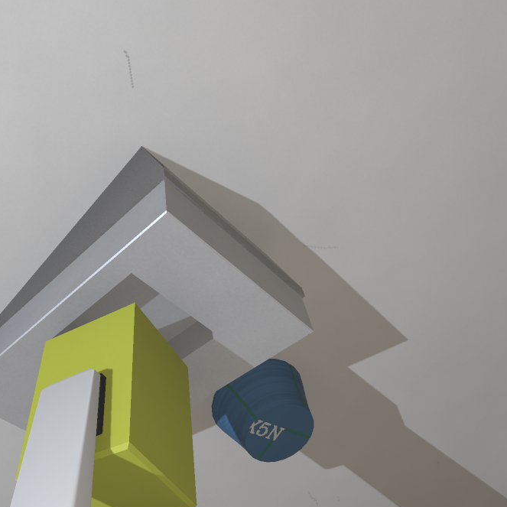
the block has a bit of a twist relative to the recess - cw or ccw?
cw

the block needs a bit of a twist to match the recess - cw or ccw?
ccw

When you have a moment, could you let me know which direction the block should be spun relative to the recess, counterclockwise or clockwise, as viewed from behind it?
Counterclockwise

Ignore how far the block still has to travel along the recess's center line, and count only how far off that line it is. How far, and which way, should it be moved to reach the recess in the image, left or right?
4.9 mm right

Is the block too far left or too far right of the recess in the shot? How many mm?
Left, 4.9 mm
